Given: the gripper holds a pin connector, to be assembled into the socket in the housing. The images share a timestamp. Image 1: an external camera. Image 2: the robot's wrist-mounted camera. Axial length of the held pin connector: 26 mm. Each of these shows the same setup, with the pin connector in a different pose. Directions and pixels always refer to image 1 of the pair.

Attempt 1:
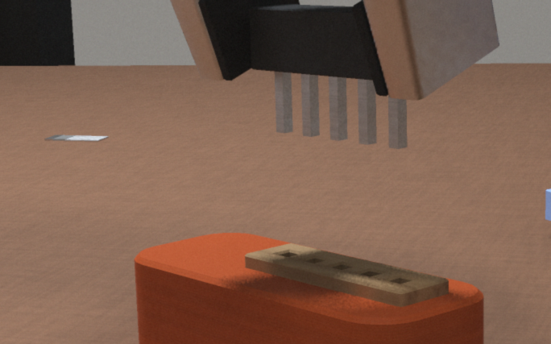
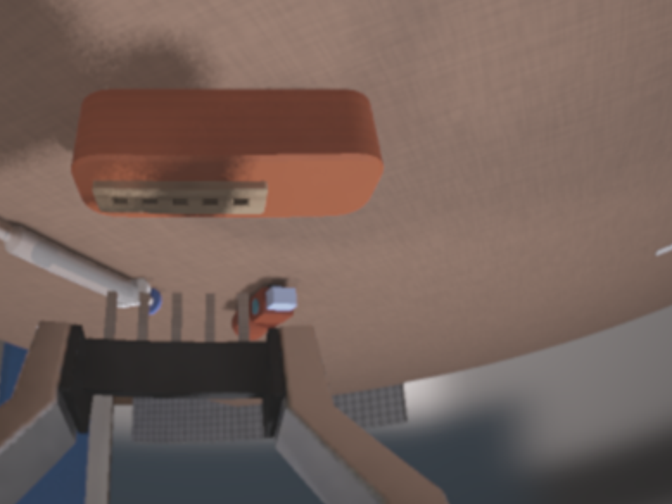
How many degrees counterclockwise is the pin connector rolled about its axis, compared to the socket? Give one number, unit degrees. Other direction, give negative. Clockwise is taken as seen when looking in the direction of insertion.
0
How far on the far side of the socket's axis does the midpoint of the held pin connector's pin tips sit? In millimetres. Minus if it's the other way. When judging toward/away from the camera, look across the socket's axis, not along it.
0.0
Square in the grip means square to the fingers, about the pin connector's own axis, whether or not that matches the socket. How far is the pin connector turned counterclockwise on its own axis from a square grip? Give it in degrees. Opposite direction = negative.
0
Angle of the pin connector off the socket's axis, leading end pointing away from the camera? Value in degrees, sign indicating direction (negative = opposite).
0
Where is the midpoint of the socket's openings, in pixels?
(341, 265)
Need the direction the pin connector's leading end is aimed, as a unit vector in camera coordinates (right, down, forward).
[0.05, 0.97, 0.23]

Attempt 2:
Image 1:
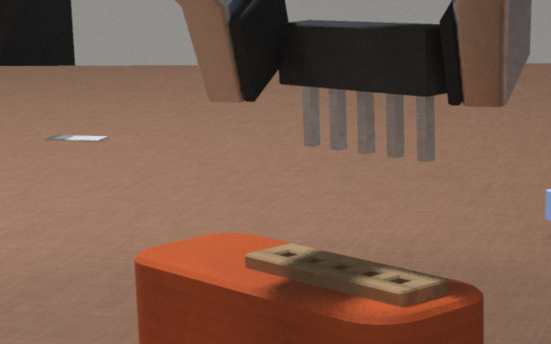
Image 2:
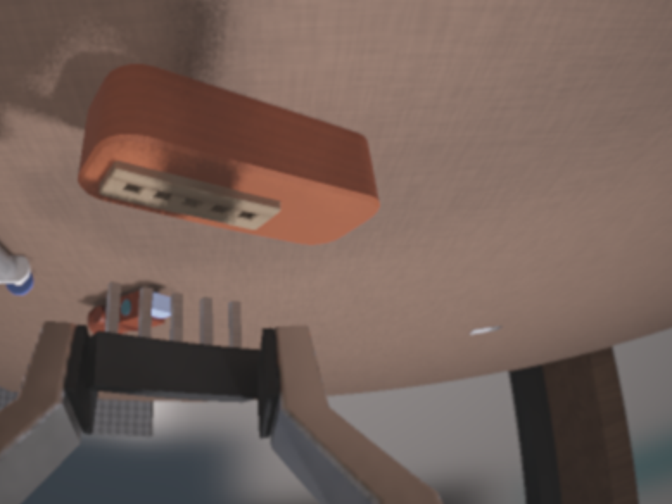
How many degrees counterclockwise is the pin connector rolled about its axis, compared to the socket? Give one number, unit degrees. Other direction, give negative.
0
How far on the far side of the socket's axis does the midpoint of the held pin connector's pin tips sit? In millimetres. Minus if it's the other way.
4.9
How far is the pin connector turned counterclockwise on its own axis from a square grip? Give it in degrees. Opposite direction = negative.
-27
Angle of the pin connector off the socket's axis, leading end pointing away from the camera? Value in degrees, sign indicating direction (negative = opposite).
0
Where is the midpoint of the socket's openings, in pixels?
(341, 265)
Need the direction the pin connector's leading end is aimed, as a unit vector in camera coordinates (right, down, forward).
[0.06, 0.97, 0.22]

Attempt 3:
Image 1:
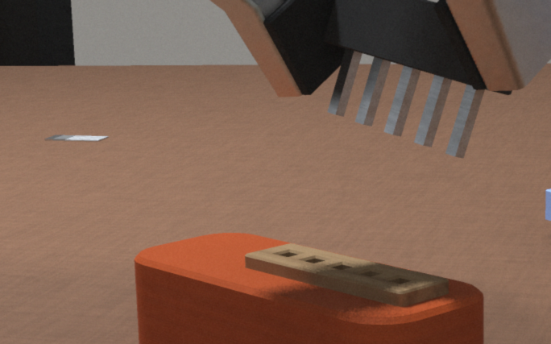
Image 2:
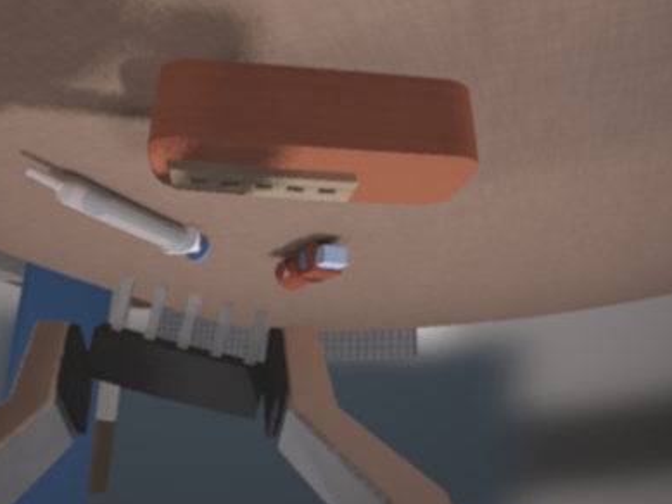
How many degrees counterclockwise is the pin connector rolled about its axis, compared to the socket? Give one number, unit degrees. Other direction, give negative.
0
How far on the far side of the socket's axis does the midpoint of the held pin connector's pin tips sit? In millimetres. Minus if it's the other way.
-9.1
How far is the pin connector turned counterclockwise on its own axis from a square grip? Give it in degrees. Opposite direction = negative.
3
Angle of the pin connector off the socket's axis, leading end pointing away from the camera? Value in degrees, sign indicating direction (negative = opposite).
-5
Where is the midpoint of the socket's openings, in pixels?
(341, 265)
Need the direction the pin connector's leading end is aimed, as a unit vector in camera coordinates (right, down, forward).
[-0.26, 0.95, 0.18]
